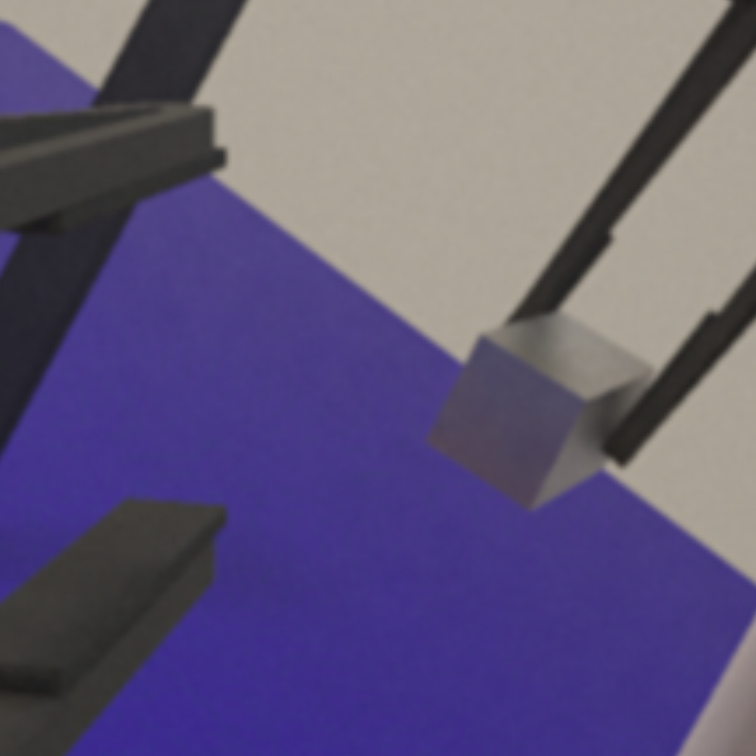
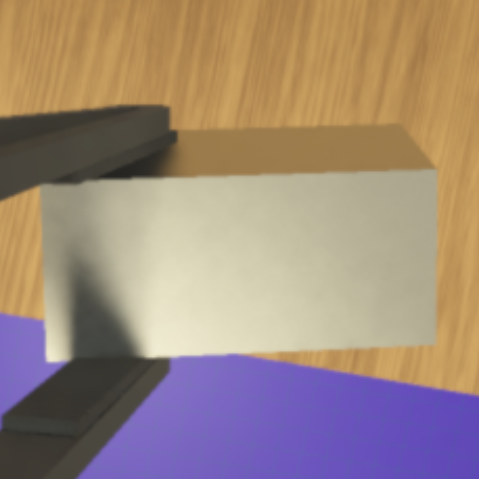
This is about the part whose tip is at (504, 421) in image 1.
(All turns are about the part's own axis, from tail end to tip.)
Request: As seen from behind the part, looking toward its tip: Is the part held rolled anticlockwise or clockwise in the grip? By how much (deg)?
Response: clockwise, 8 degrees

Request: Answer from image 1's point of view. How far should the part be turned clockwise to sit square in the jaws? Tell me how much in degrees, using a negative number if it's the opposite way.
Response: 8

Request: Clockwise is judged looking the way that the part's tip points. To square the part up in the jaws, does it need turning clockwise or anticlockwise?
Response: anticlockwise
